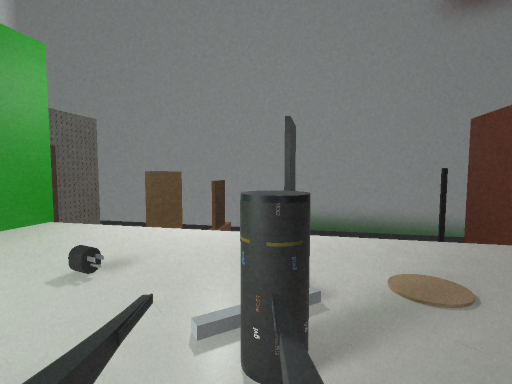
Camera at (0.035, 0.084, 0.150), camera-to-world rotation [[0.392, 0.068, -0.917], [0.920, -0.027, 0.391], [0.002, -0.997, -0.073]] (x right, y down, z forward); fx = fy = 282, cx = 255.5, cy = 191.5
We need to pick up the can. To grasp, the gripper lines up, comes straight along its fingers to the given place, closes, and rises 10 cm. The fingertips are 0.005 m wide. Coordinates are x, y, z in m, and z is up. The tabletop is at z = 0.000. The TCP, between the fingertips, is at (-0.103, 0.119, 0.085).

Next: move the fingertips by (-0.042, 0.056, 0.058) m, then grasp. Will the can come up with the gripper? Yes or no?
No

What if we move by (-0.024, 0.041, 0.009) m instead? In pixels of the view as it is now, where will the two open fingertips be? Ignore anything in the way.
(218, 257) and (312, 257)

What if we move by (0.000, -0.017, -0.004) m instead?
(116, 311) and (240, 312)

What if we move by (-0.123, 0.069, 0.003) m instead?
(218, 233) and (278, 233)

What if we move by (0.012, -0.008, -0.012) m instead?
(138, 337) and (268, 337)

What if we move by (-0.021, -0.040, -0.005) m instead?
(70, 305) and (186, 305)

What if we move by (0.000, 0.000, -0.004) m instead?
(153, 306) and (271, 306)

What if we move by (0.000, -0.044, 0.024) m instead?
(46, 263) and (183, 264)

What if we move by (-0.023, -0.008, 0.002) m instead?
(135, 280) and (241, 280)
